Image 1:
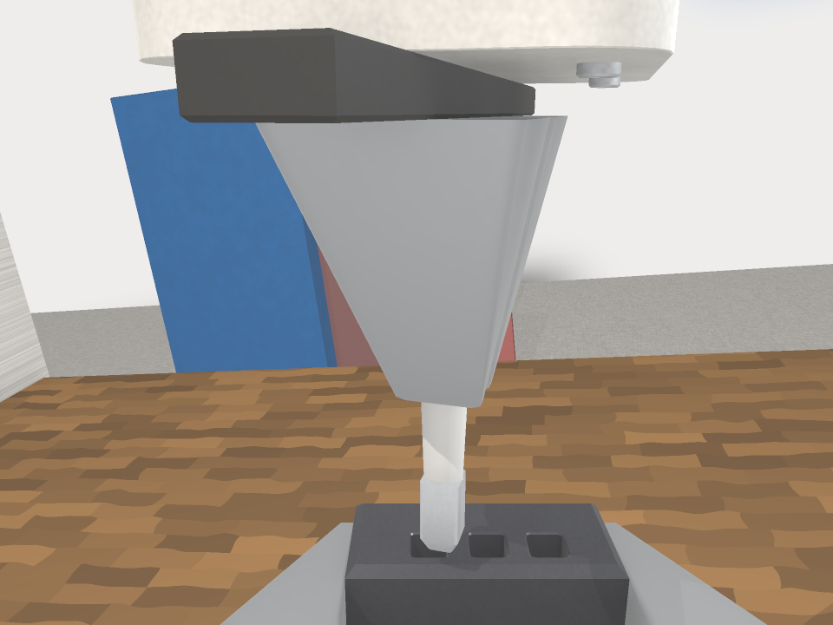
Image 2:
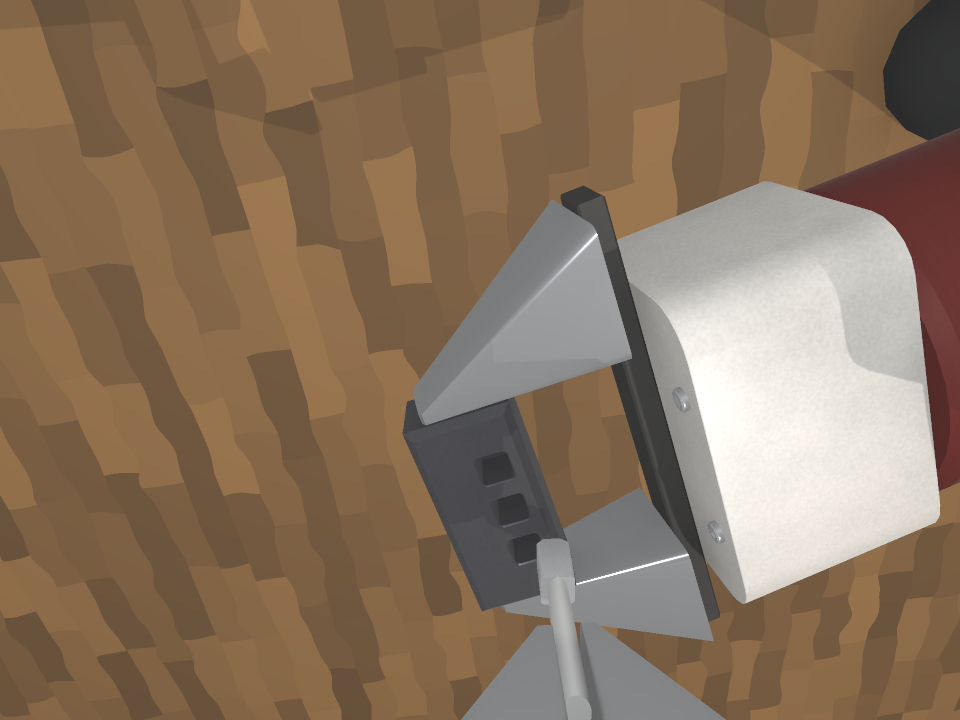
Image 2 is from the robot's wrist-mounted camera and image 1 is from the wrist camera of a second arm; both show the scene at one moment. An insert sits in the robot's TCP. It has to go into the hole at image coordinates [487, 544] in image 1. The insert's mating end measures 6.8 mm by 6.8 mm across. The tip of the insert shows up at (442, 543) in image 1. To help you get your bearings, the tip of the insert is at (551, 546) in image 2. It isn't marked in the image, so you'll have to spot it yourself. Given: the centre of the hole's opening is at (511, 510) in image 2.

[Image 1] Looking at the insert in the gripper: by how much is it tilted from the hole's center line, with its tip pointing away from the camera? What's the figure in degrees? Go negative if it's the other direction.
-0.8
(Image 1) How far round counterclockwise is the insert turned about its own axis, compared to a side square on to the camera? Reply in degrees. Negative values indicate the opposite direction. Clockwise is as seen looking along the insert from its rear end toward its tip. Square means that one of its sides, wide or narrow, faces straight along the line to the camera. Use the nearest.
-13.6
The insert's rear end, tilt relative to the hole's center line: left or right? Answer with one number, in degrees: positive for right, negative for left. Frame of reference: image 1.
-0.1
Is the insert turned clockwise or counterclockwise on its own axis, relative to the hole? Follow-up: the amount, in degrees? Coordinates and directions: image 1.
16.1° clockwise
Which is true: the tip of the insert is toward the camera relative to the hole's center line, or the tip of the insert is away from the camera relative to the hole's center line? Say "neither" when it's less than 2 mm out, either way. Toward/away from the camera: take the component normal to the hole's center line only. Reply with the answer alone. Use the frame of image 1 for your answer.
toward
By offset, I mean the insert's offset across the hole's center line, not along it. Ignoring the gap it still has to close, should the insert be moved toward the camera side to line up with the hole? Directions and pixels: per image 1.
No
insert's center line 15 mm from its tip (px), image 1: (443, 467)
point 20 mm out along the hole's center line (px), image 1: (491, 448)
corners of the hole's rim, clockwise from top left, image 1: (467, 533), (504, 533), (508, 556), (470, 556)
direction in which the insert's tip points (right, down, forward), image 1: [0.00, 0.96, 0.27]
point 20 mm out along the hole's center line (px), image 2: (517, 573)
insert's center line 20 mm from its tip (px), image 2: (561, 615)
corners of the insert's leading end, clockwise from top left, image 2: (541, 539), (561, 538), (561, 554), (541, 555)
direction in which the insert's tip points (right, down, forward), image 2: [-0.01, -0.42, 0.91]
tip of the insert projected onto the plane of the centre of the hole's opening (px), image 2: (549, 533)
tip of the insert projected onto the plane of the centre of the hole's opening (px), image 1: (442, 565)
